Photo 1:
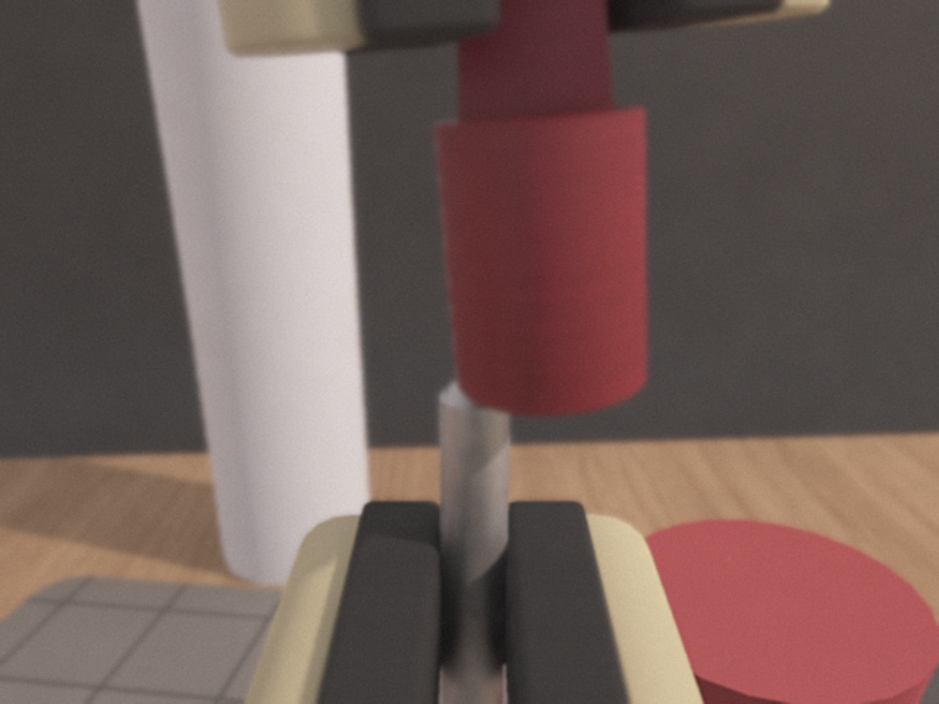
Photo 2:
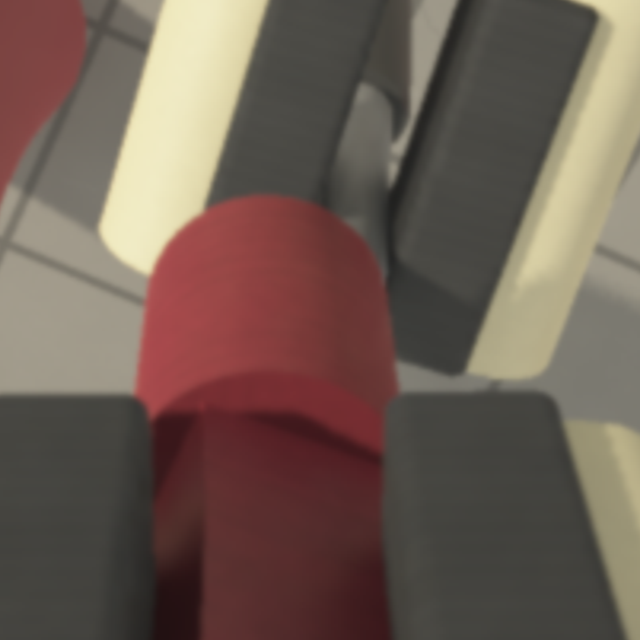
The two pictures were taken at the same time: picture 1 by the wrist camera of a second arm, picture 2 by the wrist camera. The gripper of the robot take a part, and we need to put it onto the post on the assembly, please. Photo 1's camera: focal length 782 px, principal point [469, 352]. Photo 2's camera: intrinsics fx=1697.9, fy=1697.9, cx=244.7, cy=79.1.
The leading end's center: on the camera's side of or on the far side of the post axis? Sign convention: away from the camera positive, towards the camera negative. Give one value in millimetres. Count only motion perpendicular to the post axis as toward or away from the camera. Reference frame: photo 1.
-4.6

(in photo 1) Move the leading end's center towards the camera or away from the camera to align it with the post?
away

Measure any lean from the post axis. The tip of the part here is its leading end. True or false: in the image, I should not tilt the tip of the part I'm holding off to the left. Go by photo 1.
False

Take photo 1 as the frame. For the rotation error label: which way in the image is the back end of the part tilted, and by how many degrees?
Left, 5°

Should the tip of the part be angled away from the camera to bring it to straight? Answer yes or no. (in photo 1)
no
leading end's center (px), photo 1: [550, 379]
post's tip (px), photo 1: [475, 382]
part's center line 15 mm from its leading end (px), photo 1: [539, 169]
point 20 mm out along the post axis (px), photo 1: [477, 119]
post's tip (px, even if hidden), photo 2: [333, 380]
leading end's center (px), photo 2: [266, 301]
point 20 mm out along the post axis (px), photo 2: [313, 601]
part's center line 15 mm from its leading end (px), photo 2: [267, 453]
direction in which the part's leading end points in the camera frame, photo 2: [0.01, -0.37, 0.93]
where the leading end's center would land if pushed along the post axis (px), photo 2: [269, 283]
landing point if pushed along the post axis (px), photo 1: [549, 406]
